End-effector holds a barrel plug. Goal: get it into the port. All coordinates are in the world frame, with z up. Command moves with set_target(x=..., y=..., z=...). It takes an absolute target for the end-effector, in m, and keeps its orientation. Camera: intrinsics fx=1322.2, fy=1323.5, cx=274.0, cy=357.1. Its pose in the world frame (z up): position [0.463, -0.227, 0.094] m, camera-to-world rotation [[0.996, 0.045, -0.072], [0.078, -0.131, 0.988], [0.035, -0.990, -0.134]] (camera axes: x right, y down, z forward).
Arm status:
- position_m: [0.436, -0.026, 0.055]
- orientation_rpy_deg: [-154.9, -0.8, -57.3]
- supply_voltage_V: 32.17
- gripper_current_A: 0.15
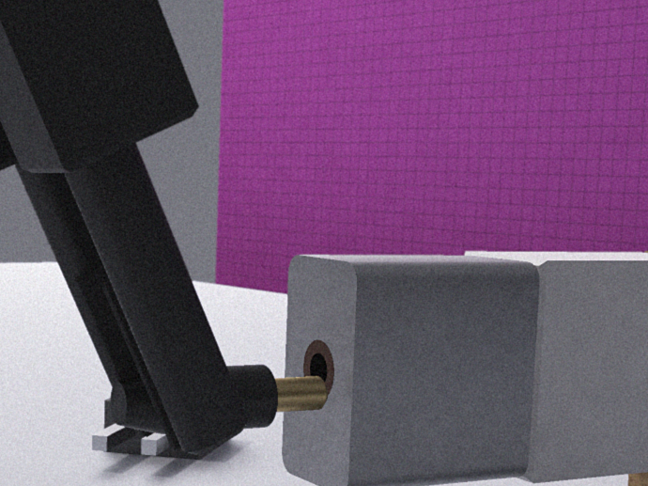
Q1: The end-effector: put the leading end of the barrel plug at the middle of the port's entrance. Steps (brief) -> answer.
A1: Now at [0.436, -0.026, 0.055]
Move by [-0.001, 0.008, 0.003]
x: 0.436 - 0.001 = 0.435
y: -0.026 + 0.008 = -0.018
z: 0.055 + 0.003 = 0.058
=> set_target(x=0.435, y=-0.018, z=0.058)

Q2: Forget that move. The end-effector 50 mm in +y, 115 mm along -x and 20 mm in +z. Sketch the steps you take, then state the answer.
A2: Now at [0.436, -0.026, 0.055]
Move by [-0.115, 0.050, 0.020]
x: 0.436 - 0.115 = 0.321
y: -0.026 + 0.050 = 0.024
z: 0.055 + 0.020 = 0.075
=> set_target(x=0.321, y=0.024, z=0.075)
